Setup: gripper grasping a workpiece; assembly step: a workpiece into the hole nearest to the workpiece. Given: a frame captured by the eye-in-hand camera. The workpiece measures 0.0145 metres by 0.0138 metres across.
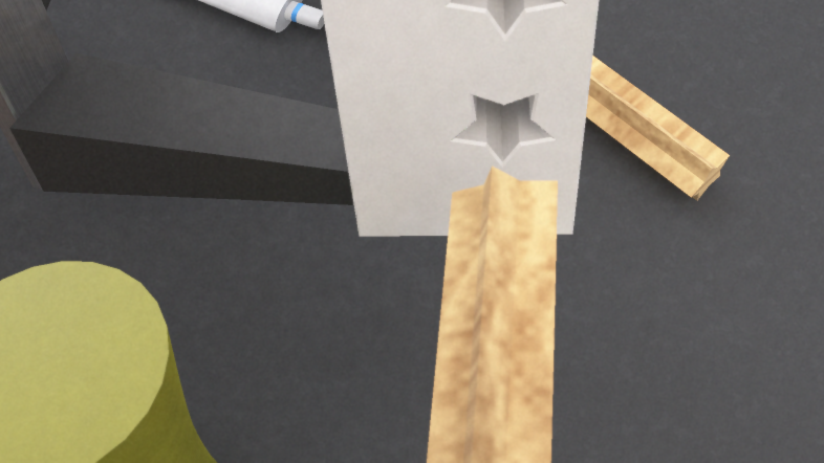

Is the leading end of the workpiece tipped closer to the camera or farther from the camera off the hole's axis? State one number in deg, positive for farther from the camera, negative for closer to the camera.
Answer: -12
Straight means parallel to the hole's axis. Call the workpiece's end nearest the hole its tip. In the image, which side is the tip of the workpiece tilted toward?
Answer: Right
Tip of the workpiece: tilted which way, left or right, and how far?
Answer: 5° to the right
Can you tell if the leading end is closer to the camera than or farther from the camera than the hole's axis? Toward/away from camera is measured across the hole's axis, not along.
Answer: Closer
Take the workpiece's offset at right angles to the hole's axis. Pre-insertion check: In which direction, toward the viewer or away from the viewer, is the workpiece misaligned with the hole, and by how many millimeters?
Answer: Toward the viewer, 6.5 mm
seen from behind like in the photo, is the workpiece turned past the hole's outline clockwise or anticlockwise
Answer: clockwise
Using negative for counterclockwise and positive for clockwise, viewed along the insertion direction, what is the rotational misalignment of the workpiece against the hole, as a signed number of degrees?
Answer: +18°
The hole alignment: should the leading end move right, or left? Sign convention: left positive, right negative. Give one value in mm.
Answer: 0.4
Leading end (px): (509, 195)
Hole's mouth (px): (503, 128)
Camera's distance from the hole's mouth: 13.7 cm
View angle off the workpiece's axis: 60°
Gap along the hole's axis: 20.0 mm
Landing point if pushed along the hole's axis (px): (504, 96)
